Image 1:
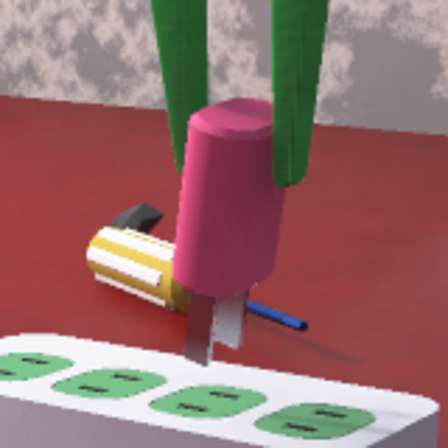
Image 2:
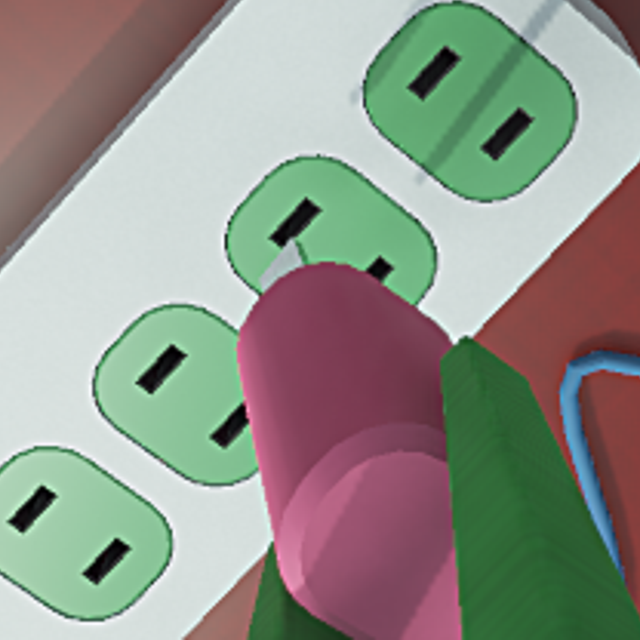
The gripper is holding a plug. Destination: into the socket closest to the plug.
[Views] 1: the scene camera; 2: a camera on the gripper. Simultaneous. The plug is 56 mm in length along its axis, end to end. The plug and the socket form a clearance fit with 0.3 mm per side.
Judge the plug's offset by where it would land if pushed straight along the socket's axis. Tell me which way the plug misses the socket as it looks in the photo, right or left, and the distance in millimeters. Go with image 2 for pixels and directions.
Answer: Left, 0.8 millimeters
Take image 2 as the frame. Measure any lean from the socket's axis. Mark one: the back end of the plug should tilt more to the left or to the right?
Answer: left
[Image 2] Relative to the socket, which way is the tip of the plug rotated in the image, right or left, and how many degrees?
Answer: Left, 13 degrees
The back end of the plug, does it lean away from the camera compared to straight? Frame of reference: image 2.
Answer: No
